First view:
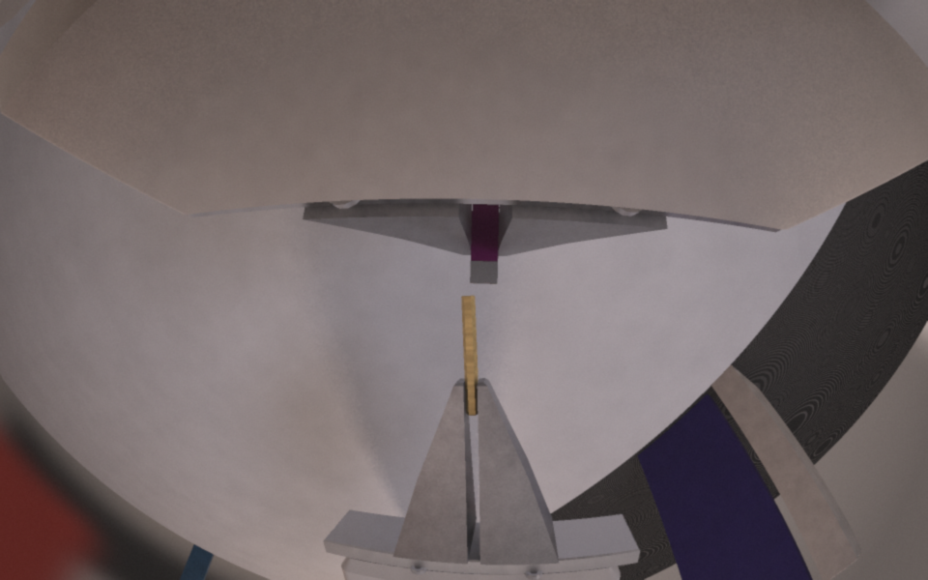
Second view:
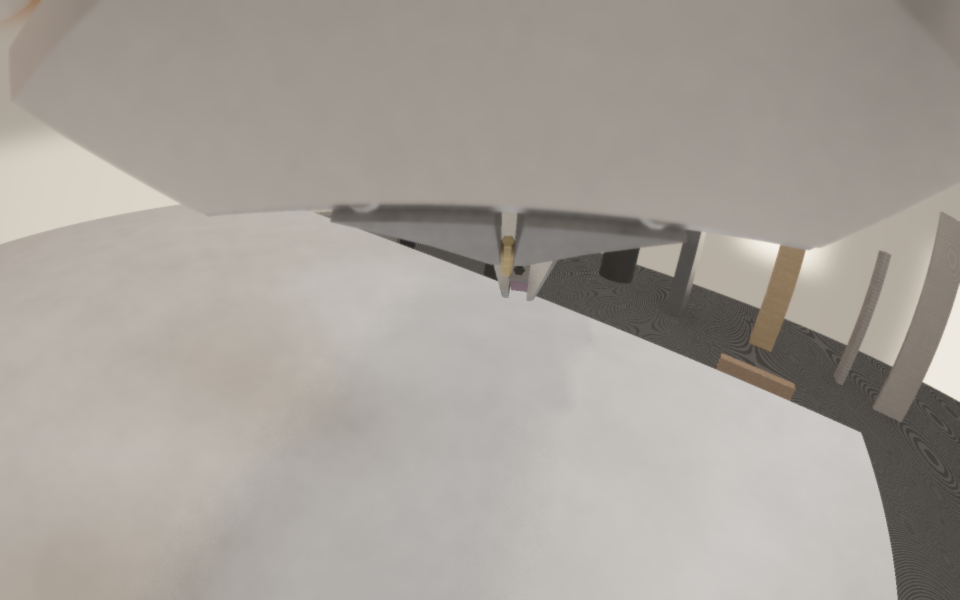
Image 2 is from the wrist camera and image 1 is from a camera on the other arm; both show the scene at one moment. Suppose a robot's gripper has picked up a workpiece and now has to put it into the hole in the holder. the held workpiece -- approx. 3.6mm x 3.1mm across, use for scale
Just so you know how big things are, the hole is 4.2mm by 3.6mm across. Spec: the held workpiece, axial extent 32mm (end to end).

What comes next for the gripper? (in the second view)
Tilt the workpiece's tail end 4° left, pivoting on its tip. Roll it 5° clockwise, as seen from its tail end. Shift the workpiece 4.2 mm right and 1.4 mm up in the image. Then slide it straight in.
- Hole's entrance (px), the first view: (483, 283)
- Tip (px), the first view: (468, 295)
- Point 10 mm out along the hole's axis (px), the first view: (482, 322)
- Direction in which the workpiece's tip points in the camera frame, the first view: [-0.04, -1.00, 0.04]
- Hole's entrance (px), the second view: (519, 269)
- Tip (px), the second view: (506, 271)
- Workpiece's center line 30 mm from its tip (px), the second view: (507, 243)
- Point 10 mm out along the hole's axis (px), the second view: (518, 262)
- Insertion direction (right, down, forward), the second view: [0.11, 0.15, 0.98]
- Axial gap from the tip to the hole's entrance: 3.3 mm
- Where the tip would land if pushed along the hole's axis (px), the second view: (506, 274)
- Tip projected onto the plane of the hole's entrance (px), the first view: (468, 283)
